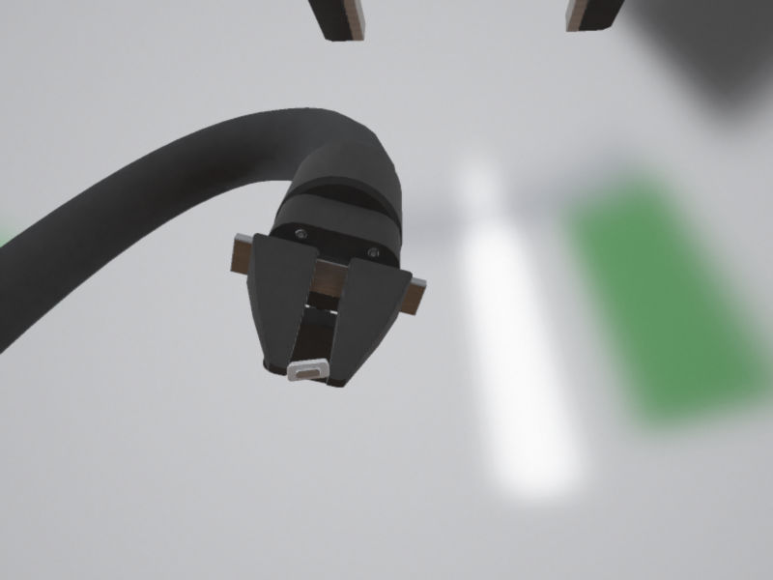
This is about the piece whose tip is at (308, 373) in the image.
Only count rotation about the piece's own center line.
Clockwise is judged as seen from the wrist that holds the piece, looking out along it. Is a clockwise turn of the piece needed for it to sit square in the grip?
No
